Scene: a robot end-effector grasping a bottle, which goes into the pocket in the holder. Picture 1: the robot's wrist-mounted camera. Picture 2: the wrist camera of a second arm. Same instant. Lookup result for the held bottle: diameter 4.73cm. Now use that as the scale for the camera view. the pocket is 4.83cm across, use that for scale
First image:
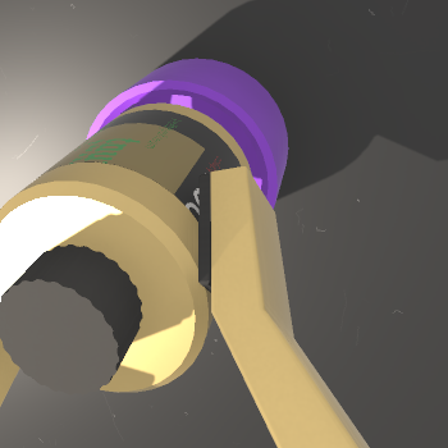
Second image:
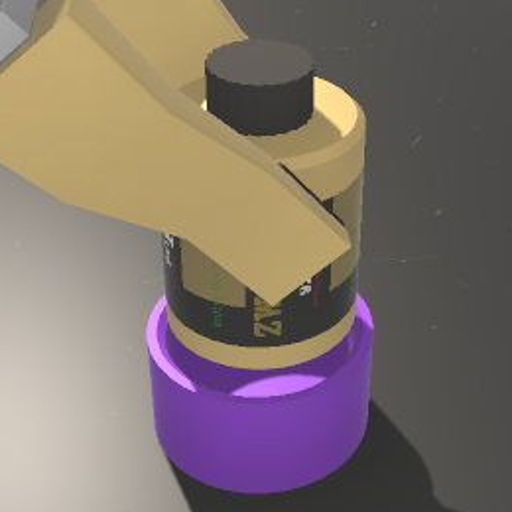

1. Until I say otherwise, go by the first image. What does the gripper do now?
It's lined up and straight, so guide it straight in.
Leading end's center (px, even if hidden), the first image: x=169, y=183
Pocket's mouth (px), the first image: x=174, y=178
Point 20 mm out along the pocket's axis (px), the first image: x=152, y=208
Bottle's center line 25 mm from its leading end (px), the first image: x=139, y=223
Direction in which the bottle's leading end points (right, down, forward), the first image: [0.35, -0.36, 0.87]
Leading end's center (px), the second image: x=262, y=311
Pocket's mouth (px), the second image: x=261, y=325
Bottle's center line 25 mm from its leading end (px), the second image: x=261, y=230
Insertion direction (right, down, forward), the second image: [-0.04, 0.84, 0.54]
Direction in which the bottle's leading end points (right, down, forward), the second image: [-0.04, 0.84, 0.54]
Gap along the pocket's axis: 4.1 mm
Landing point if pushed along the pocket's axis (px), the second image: x=262, y=324
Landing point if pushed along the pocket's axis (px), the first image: x=173, y=177
